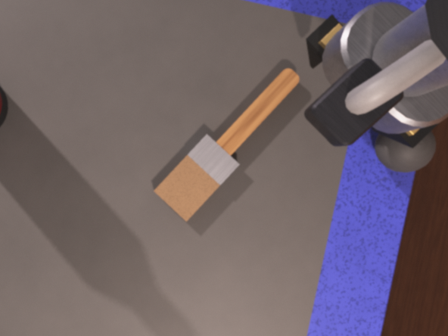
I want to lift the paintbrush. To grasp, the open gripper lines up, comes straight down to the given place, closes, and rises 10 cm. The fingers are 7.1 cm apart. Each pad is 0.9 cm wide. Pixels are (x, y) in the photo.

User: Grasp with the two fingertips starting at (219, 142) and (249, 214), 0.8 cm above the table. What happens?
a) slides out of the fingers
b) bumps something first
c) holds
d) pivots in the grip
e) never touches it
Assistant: b
